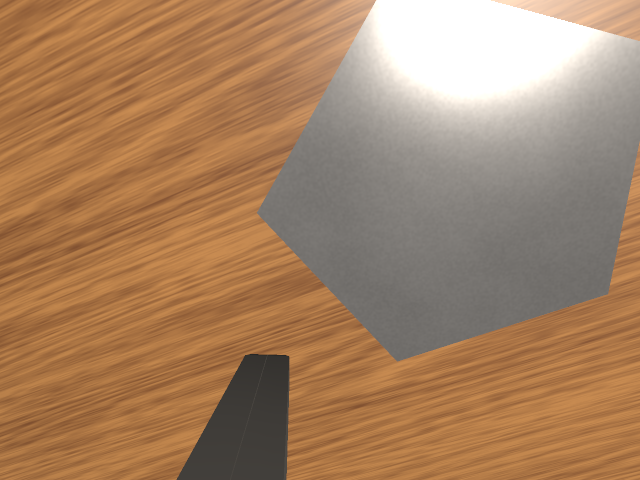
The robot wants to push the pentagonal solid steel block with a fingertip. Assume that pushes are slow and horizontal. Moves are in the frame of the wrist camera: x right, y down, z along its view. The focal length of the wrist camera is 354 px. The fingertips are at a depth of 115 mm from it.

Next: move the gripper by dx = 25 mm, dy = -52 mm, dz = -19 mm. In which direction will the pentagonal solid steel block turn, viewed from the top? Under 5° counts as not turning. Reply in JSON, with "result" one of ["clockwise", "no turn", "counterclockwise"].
{"result": "clockwise"}

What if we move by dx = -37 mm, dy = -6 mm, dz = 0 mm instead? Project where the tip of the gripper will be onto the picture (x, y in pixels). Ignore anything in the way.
(153, 344)
